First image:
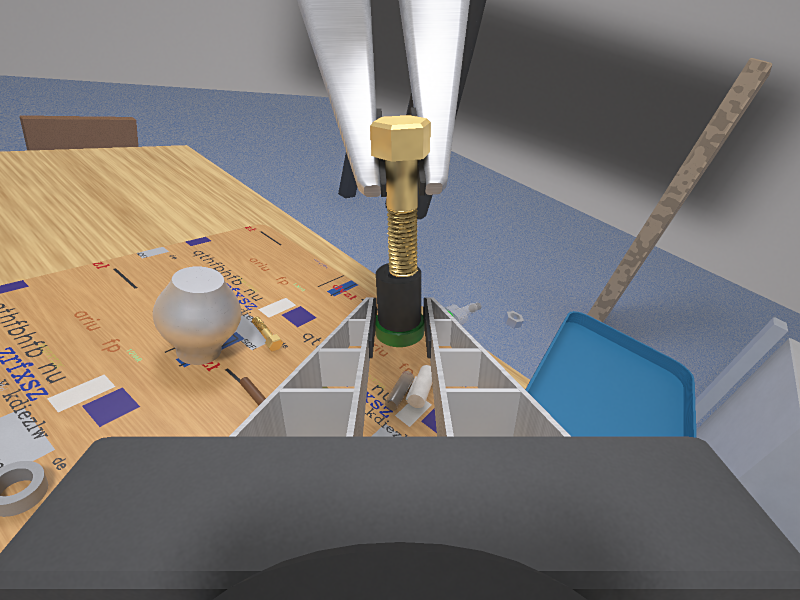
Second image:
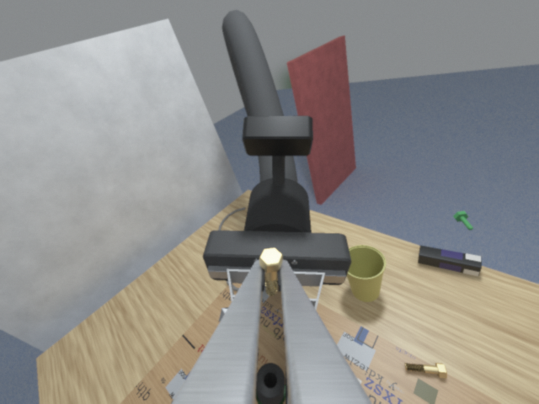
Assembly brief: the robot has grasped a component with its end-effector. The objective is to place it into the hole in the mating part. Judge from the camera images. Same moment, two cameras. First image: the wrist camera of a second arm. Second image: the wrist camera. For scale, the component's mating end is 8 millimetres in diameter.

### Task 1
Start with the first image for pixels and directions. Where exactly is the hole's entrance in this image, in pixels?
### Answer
(398, 271)

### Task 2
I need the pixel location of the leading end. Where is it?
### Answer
(403, 270)

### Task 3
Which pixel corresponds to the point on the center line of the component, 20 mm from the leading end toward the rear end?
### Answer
(401, 200)

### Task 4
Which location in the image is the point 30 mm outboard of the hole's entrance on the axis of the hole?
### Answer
(396, 198)

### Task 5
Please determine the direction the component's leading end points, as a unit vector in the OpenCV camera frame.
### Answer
[0.02, 0.84, 0.54]

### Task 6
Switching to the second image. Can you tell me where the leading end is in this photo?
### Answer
(271, 291)

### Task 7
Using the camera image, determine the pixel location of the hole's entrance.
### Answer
(270, 379)

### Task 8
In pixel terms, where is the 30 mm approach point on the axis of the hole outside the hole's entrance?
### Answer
(270, 362)

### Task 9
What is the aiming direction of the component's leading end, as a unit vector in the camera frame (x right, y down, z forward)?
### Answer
[0.01, 0.78, 0.63]

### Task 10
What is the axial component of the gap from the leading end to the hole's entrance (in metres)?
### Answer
0.0250

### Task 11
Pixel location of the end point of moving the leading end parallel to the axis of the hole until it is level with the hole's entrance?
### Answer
(271, 308)

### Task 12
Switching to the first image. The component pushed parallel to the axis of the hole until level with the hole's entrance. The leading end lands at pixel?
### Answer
(404, 342)

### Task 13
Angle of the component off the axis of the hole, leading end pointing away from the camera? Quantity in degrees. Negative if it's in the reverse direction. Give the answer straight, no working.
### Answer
0

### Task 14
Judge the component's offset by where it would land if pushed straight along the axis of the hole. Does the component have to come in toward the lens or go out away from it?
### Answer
out

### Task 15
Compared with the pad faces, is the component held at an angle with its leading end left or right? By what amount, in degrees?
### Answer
0°
